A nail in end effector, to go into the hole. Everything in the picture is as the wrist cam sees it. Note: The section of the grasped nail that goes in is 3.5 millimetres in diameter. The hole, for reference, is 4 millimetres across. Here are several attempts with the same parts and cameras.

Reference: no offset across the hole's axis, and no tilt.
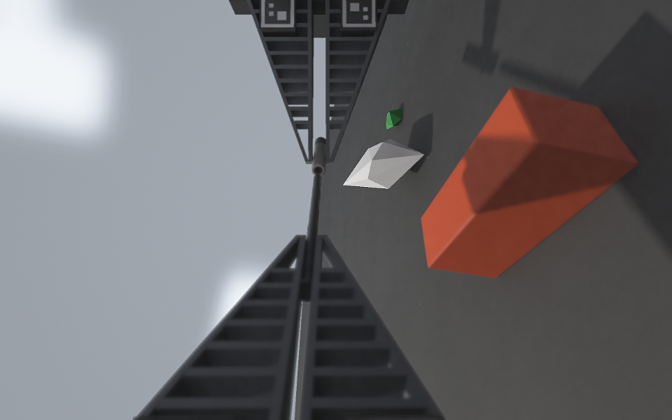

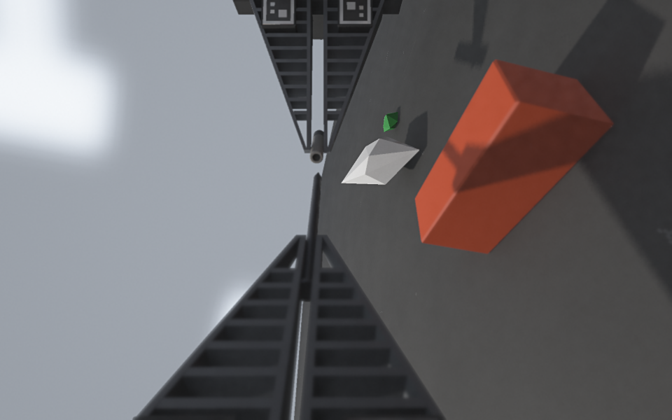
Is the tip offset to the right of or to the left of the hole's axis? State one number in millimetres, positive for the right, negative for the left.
1.7

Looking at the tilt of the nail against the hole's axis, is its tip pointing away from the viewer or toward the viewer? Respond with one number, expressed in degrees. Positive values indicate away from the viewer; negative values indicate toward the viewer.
-3

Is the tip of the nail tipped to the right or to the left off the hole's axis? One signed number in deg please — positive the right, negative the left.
0

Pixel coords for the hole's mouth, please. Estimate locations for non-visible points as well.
(316, 157)

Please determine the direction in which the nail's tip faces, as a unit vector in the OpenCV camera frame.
[0.00, -0.53, 0.84]

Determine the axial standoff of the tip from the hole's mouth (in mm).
10.7 mm

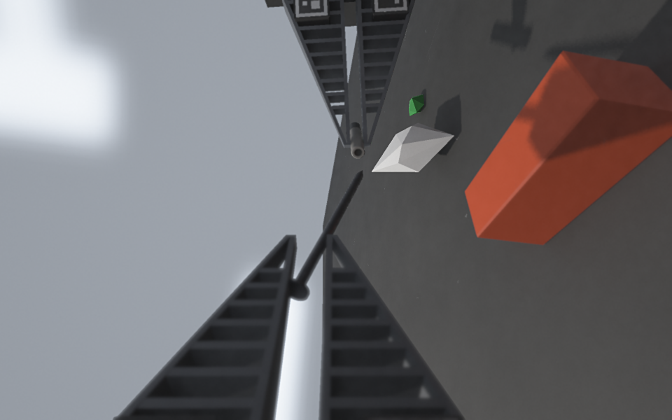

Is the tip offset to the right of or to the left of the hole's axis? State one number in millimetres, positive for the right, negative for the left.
0.8

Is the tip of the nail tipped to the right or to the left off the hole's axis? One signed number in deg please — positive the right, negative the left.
18

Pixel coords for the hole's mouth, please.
(358, 152)

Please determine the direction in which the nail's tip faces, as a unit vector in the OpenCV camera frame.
[0.31, -0.54, 0.78]

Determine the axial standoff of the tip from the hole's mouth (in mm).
13.6 mm

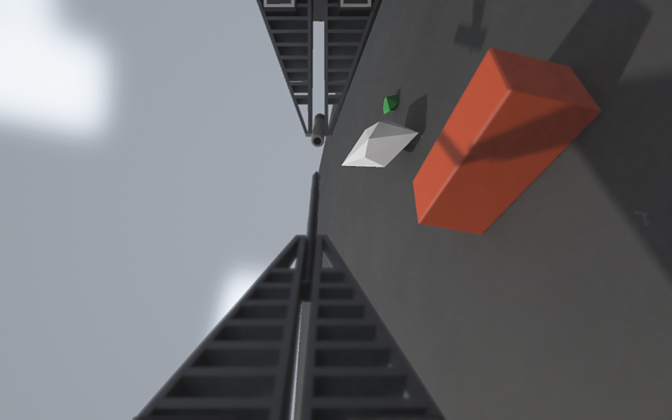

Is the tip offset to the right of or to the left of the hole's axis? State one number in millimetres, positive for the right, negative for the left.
1.2

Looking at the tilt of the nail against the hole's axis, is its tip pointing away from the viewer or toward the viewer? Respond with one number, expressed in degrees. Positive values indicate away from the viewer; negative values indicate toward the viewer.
-1

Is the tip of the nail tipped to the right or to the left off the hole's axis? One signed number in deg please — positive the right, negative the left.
-1

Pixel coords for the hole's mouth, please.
(317, 141)

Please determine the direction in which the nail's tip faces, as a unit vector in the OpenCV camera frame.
[-0.01, -0.54, 0.84]

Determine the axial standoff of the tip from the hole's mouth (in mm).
19.1 mm

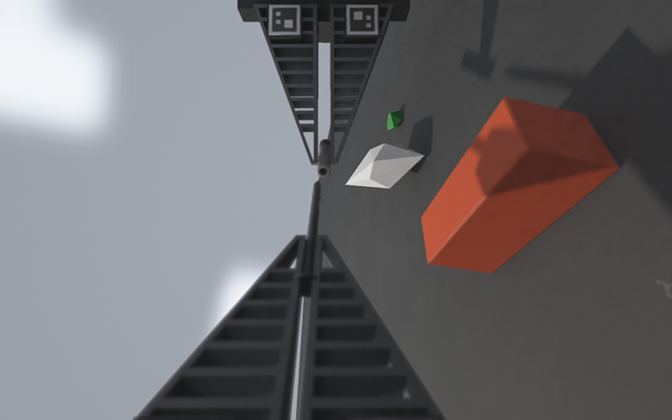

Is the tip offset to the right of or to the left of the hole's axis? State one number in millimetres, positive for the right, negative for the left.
-2.2

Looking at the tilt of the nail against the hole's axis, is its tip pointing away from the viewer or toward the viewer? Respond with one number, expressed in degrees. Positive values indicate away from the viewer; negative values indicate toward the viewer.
5

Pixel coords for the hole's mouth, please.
(323, 171)

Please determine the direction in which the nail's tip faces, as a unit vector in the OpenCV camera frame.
[0.00, -0.46, 0.89]

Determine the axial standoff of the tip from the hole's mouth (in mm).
9.2 mm

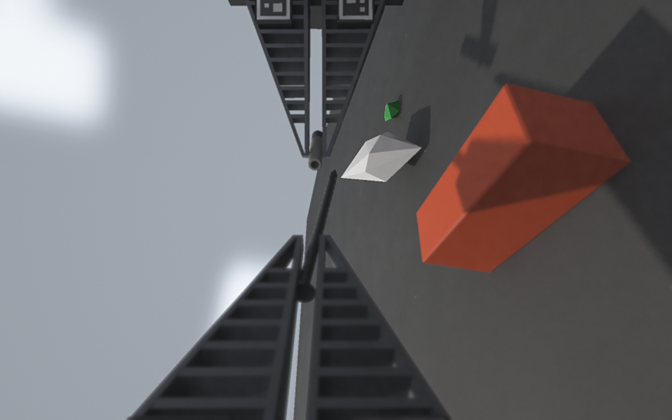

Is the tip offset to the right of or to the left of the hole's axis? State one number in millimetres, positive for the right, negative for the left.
9.2

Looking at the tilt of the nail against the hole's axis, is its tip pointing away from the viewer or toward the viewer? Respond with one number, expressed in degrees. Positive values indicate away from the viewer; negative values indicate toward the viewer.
-1

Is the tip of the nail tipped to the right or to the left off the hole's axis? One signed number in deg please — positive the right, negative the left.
7

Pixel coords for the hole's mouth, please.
(314, 164)

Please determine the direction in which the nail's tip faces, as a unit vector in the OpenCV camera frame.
[0.12, -0.56, 0.82]

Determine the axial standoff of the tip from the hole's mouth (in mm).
4.0 mm

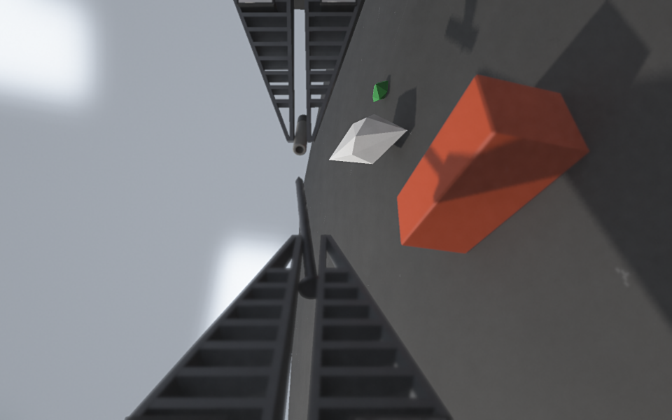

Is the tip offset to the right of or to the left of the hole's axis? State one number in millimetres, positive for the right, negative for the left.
1.3

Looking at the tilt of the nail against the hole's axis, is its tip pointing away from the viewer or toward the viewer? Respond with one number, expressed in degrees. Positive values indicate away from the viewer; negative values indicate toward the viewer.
9

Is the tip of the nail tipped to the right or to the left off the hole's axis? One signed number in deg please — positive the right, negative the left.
-6

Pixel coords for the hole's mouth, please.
(299, 149)

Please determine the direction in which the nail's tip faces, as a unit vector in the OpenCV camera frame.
[-0.14, -0.50, 0.86]

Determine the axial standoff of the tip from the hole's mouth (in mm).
11.4 mm

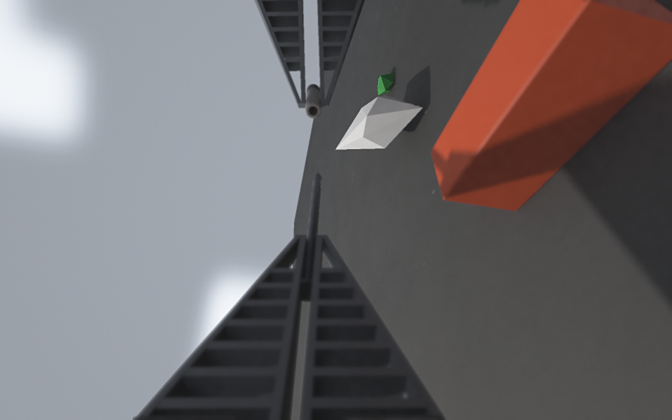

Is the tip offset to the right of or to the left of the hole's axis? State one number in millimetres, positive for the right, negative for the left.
1.8

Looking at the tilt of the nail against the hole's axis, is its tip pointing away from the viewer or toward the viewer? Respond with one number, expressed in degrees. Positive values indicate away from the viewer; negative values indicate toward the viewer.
0

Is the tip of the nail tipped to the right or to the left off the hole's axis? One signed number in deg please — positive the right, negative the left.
3

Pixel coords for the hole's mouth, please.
(313, 111)

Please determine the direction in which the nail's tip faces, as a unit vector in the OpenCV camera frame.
[0.00, -0.53, 0.84]

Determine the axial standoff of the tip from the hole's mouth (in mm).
1.3 mm
